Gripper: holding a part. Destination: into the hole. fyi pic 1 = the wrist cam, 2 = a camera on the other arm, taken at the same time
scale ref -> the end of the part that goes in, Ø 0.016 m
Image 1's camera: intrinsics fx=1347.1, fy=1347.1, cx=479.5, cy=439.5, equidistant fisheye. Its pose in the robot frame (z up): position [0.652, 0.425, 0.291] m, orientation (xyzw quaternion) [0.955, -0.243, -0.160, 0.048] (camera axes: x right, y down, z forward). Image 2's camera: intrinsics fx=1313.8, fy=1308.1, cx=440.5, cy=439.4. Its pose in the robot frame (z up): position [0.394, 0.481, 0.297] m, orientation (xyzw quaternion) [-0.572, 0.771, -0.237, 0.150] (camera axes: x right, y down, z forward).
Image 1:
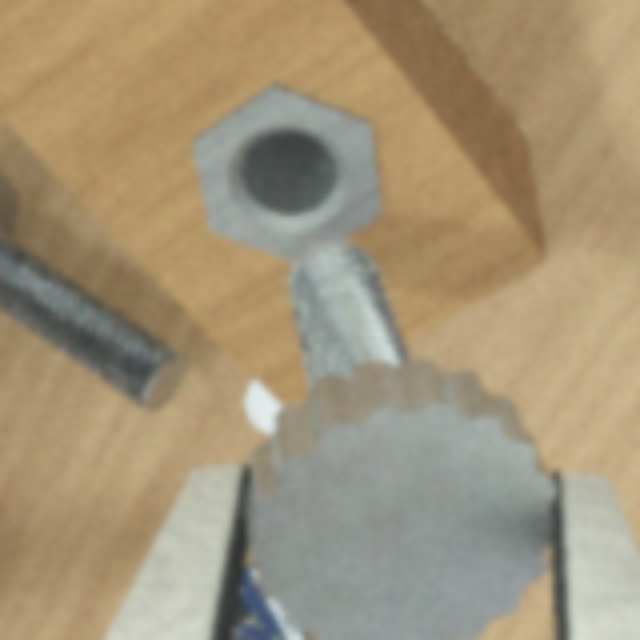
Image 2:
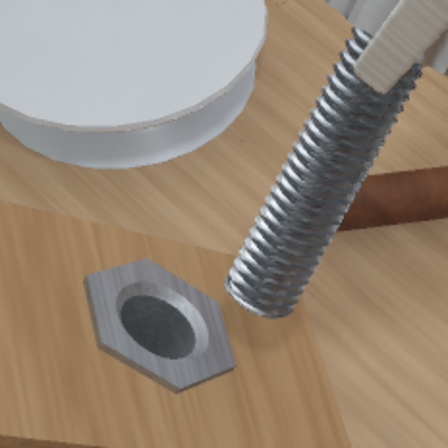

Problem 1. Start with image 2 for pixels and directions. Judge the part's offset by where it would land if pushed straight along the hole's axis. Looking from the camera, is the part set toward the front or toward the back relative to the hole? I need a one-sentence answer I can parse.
It is set toward the back.
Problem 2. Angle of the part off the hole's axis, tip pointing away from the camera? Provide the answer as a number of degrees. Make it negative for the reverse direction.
-9.3
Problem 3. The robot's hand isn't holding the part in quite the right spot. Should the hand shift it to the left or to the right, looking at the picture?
It should shift it to the left.
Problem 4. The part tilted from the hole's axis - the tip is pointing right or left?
Right
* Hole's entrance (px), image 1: (288, 179)
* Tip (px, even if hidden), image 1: (334, 281)
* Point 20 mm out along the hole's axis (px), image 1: (278, 238)
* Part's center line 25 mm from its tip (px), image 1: (352, 348)
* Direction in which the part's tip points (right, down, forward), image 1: [-0.21, -0.51, 0.83]
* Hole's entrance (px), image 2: (163, 320)
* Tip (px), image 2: (257, 297)
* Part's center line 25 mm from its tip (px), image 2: (309, 199)
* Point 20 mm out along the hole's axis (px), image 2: (208, 258)
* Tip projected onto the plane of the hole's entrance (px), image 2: (227, 335)
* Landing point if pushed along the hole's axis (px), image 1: (337, 242)
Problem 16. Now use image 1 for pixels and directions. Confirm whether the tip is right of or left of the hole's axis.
Right
